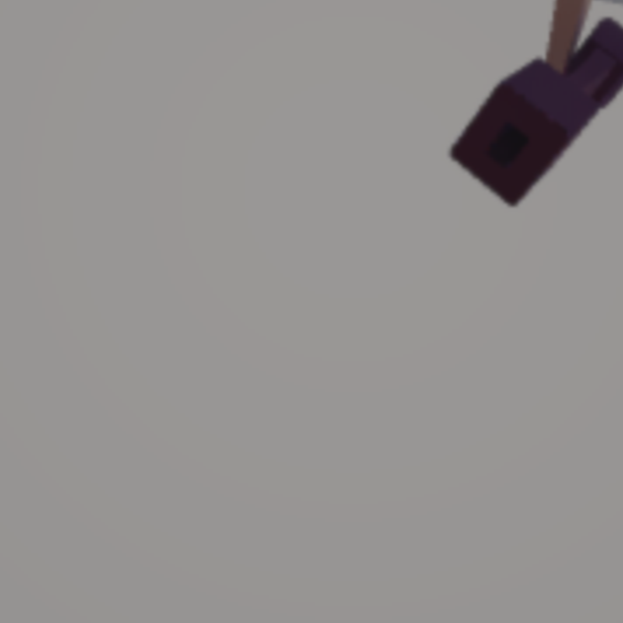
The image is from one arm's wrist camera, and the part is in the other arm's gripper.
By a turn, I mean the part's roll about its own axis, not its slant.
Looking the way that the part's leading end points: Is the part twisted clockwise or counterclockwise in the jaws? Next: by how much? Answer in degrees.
29 deg counterclockwise

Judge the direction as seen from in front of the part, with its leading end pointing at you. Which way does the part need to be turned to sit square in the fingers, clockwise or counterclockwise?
Counterclockwise

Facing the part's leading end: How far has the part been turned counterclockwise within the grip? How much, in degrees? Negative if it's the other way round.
-29
